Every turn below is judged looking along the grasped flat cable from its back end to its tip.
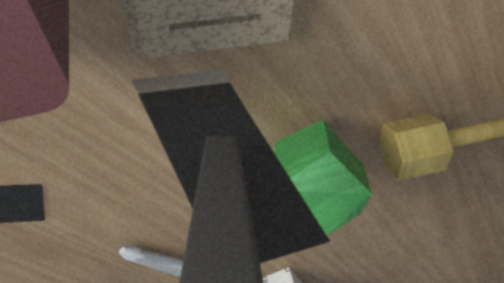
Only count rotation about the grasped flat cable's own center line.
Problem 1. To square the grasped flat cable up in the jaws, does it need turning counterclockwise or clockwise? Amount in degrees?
counterclockwise, 14°
